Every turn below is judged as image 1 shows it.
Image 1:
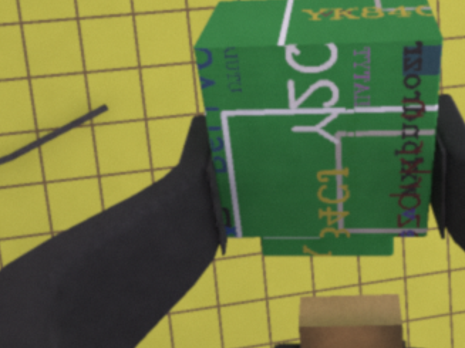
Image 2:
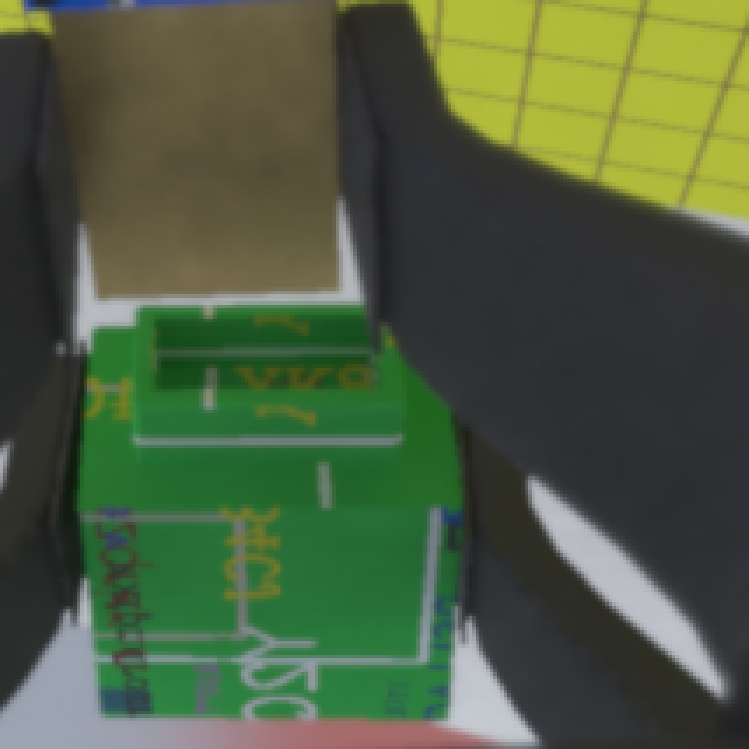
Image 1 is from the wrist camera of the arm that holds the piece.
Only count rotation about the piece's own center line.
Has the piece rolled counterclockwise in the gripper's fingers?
no

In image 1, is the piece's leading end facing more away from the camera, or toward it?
away
